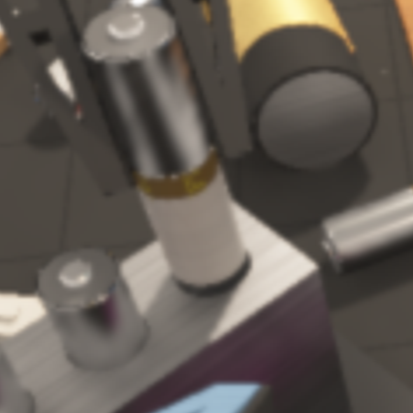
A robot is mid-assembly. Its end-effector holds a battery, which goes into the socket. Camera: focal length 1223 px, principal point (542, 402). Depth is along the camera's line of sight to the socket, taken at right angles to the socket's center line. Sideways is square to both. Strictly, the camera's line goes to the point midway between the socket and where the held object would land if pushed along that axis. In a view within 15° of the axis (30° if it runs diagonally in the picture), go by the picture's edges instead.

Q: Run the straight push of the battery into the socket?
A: Yes. It's lined up and straight, so guide it straight in.
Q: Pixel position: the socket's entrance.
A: (211, 267)
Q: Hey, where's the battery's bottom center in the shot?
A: (207, 257)
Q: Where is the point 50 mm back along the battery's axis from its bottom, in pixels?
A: (127, 29)
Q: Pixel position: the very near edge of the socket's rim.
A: (221, 294)
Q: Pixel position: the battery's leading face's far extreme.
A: (199, 232)
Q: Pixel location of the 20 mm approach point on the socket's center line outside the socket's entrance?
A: (184, 188)
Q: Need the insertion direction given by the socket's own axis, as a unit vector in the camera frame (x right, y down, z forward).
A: [0.02, 0.60, 0.80]
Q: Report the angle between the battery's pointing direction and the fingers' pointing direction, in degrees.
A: 46 deg
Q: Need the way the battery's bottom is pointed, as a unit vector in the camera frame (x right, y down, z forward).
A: [0.02, 0.60, 0.80]
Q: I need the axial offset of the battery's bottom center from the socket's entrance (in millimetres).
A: 2.8 mm
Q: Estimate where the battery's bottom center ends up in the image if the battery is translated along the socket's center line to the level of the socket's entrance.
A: (211, 267)
